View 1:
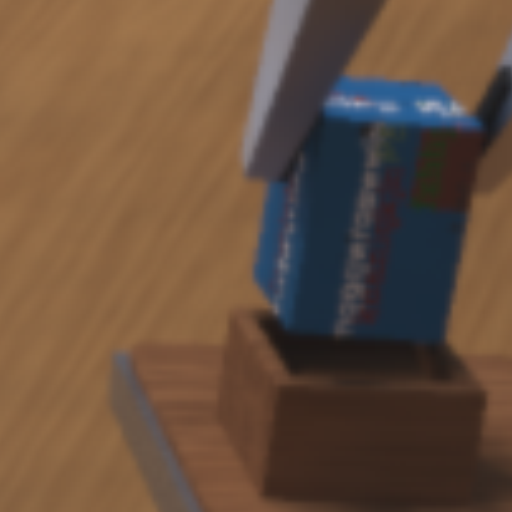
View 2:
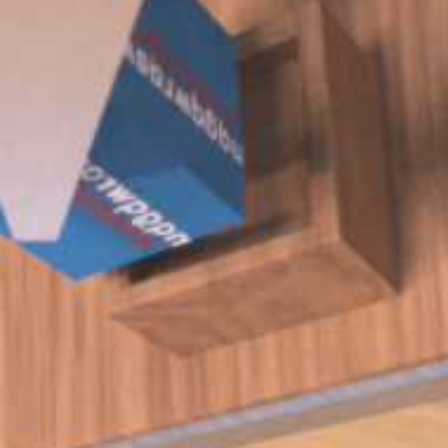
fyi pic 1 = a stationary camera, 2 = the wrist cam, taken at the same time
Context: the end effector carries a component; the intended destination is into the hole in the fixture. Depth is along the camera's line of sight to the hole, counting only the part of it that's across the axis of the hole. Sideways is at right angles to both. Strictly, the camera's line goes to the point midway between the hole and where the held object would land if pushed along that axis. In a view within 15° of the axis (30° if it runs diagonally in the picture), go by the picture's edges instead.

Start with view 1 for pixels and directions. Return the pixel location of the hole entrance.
(355, 347)
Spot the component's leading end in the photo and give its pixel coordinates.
(346, 310)
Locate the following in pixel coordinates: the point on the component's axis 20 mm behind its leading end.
(366, 194)
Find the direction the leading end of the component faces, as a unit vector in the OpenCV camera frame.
[-0.08, 0.94, 0.33]
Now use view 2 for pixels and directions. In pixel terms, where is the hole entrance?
(207, 160)
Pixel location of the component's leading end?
(154, 165)
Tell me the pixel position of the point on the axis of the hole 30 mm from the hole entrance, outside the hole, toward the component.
(75, 43)
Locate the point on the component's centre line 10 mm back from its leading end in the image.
(111, 129)
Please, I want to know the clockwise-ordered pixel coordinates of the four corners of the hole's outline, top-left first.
(118, 107), (294, 31), (309, 220), (125, 282)
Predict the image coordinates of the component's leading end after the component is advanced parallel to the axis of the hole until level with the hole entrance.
(171, 178)
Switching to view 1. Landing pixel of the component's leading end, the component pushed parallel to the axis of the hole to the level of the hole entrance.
(342, 334)
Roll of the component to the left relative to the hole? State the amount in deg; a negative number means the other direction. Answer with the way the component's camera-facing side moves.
0
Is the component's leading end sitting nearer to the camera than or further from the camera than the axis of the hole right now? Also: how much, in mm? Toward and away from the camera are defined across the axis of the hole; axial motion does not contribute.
5.1 mm further
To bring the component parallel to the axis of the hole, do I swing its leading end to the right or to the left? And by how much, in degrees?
1° right
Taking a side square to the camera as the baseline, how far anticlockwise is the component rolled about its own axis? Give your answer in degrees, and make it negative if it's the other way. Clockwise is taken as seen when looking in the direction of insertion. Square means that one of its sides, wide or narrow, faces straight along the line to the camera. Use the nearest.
18
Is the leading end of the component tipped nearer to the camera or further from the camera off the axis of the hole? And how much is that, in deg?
1° nearer
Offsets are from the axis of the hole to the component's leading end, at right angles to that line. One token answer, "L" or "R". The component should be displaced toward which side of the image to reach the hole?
R
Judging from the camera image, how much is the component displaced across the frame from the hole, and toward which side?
2.3 mm toward the left
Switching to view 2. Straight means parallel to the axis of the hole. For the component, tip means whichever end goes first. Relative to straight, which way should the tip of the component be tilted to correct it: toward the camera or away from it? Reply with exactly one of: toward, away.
away
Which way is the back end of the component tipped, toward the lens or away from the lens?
Away from the lens
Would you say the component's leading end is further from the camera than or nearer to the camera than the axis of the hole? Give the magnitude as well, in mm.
2.9 mm further
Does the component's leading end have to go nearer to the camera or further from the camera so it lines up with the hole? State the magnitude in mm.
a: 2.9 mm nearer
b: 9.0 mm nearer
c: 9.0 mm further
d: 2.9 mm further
a
